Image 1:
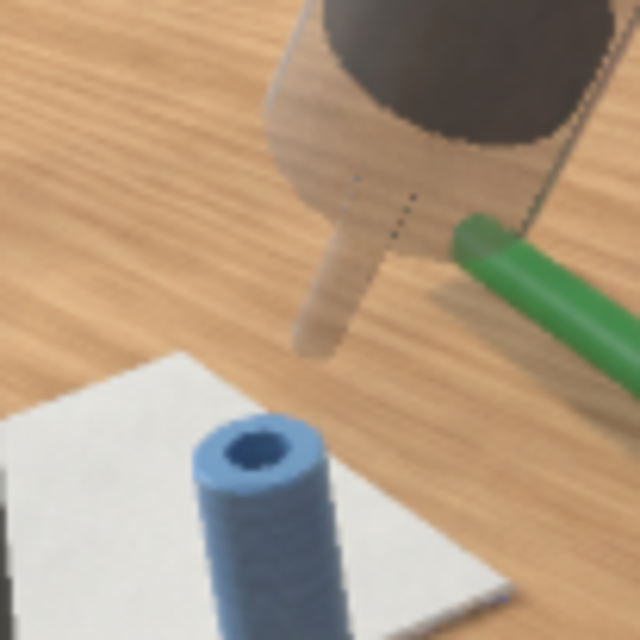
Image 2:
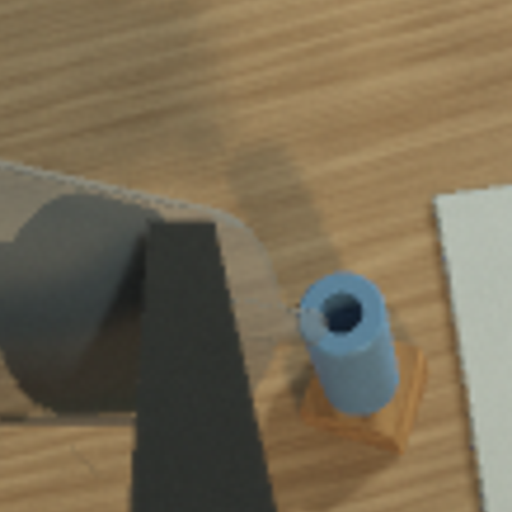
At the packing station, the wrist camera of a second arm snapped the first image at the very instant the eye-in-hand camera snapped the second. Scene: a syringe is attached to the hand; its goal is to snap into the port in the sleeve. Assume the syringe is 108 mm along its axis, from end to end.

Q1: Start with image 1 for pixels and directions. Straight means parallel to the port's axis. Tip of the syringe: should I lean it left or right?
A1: Right.
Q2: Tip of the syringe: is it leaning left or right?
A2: Left.
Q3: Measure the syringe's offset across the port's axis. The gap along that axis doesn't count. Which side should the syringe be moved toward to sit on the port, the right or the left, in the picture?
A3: left
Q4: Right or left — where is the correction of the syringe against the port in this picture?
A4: Left
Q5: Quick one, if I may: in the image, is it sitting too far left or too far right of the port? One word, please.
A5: right
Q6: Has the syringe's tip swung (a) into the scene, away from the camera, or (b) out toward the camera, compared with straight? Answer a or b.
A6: a
